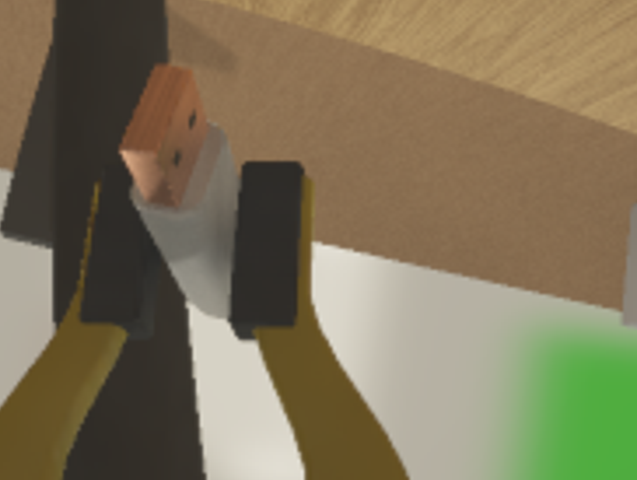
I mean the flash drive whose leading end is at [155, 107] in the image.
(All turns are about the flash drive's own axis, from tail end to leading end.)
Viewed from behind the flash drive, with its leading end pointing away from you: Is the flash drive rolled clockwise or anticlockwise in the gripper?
anticlockwise
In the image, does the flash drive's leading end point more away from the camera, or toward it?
toward
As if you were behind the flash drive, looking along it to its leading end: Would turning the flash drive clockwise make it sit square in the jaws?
yes
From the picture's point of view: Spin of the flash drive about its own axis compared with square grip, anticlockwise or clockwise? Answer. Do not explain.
clockwise
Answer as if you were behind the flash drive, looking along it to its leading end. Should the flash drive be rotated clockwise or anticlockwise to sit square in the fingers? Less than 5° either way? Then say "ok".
clockwise
